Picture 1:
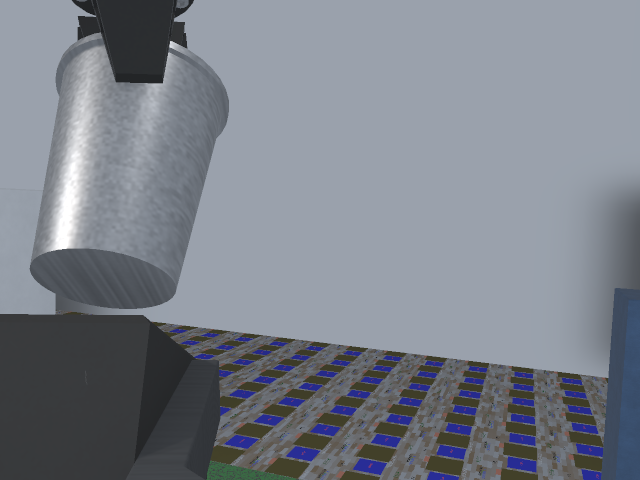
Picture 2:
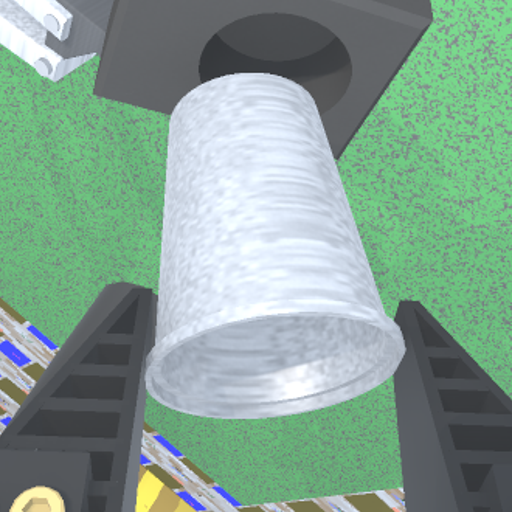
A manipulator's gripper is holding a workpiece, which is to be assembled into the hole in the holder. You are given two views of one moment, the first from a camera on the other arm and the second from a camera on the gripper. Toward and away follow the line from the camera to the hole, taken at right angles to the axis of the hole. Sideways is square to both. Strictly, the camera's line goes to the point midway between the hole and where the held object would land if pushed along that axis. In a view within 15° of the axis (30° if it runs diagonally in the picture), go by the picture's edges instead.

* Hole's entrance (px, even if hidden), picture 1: (90, 350)
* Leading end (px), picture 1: (105, 281)
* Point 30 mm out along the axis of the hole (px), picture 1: (110, 216)
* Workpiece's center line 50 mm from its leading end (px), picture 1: (145, 98)
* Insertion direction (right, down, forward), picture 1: [-0.01, 0.93, -0.35]
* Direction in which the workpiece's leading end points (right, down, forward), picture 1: [-0.02, 0.87, -0.49]
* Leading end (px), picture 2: (244, 124)
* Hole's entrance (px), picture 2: (275, 73)
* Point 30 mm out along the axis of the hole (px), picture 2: (272, 189)
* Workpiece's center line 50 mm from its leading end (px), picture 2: (275, 368)
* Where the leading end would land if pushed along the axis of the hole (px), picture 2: (246, 76)
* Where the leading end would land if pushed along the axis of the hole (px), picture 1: (95, 346)
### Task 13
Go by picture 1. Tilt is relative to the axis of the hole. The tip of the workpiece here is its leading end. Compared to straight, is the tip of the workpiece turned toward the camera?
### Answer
Yes
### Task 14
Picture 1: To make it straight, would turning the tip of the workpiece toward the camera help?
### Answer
No
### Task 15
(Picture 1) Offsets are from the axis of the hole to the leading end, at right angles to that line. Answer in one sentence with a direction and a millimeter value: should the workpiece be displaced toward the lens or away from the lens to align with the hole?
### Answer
It should be displaced 5.7 mm away from the lens.
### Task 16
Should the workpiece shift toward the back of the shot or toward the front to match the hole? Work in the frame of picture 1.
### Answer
Toward the back
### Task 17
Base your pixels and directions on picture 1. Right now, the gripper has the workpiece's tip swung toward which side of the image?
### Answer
Left
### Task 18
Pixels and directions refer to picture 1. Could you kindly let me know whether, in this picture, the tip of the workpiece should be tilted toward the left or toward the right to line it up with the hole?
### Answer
The tip should be tilted toward the right.
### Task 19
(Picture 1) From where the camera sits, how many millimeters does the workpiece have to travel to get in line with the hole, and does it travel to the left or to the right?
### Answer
0.9 mm, to the left
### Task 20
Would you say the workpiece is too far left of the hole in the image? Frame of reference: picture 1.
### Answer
No
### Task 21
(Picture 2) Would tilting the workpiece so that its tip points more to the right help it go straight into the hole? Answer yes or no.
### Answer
yes
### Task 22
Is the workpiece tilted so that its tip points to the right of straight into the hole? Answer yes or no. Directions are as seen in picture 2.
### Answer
no
